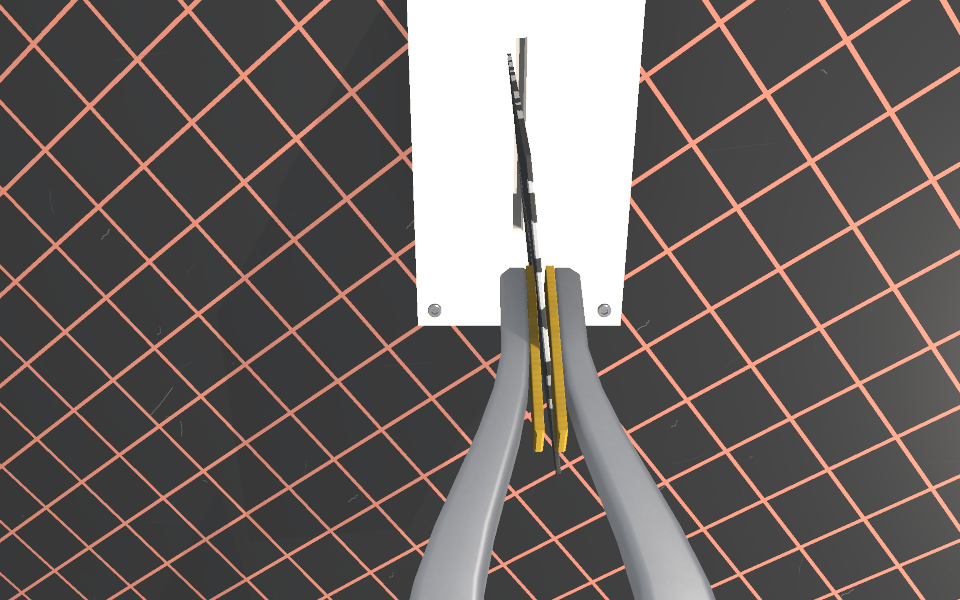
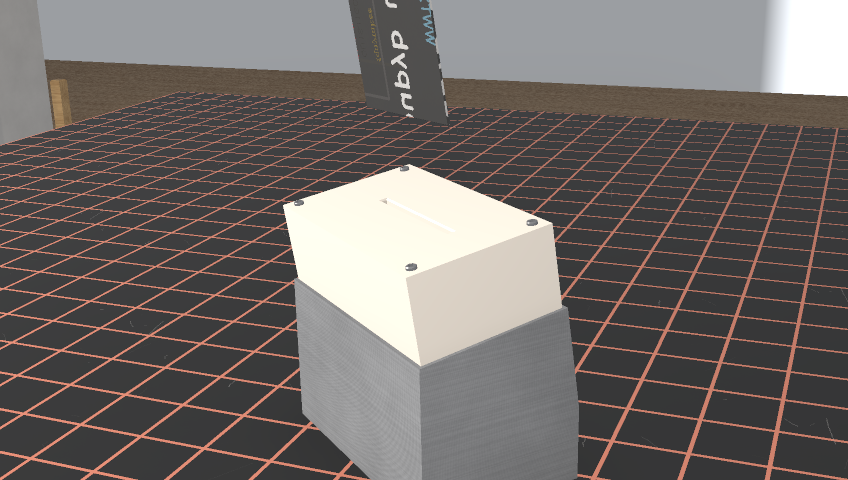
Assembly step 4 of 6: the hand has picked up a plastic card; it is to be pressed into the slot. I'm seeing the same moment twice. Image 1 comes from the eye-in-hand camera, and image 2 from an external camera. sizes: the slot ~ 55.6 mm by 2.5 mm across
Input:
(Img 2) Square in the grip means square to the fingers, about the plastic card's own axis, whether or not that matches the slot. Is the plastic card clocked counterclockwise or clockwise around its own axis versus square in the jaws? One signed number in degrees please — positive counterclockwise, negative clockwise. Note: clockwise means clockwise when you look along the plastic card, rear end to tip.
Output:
+7

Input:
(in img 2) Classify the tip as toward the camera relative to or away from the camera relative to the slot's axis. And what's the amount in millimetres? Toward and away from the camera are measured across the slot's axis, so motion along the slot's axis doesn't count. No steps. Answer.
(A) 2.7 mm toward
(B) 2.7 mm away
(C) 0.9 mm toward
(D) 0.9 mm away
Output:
A

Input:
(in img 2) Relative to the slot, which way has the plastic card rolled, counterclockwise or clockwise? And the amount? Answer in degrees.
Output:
counterclockwise, 7 degrees
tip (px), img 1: (520, 167)
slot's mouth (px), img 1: (518, 138)
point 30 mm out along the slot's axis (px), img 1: (523, 167)
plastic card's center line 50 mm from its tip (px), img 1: (531, 242)
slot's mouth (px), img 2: (415, 214)
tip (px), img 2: (406, 115)
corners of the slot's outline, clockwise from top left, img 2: (381, 200), (386, 198), (453, 231), (448, 233)
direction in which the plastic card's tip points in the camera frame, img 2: [0.15, 0.92, 0.37]
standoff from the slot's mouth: 42.2 mm
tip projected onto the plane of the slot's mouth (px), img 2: (422, 216)
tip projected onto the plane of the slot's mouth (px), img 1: (514, 125)
